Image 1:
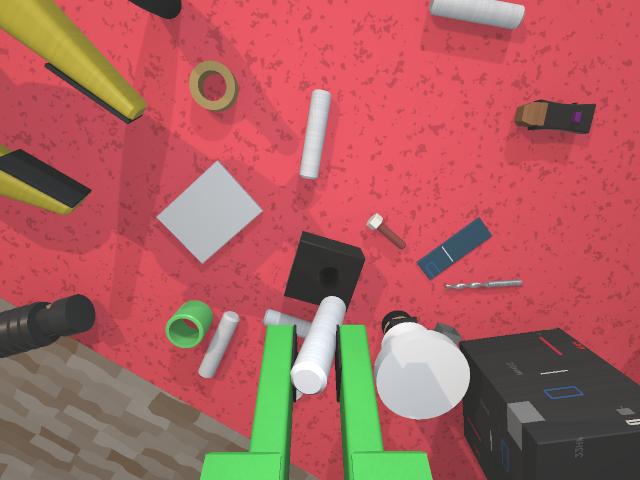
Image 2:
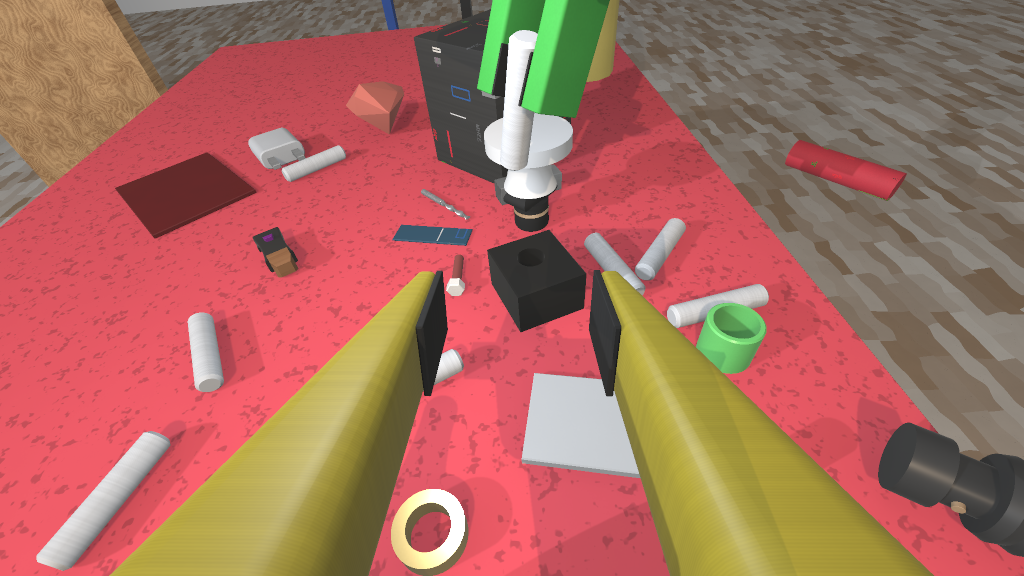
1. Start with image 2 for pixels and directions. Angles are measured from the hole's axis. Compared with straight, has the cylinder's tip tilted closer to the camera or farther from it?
Farther from the camera.
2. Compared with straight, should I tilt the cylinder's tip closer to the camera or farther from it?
Closer to the camera.
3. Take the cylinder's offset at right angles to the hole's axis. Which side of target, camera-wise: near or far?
Near.
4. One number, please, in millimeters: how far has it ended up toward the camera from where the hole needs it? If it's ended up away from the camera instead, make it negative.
+5.6 mm
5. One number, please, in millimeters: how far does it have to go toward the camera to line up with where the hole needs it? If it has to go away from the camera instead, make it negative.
-5.6 mm
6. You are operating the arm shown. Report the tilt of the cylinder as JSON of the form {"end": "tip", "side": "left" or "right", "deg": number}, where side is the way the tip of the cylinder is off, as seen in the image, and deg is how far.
{"end": "tip", "side": "left", "deg": 8.4}
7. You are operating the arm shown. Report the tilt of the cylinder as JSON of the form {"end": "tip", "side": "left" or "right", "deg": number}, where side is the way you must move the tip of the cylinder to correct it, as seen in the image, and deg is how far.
{"end": "tip", "side": "right", "deg": 8.4}
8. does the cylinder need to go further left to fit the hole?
no
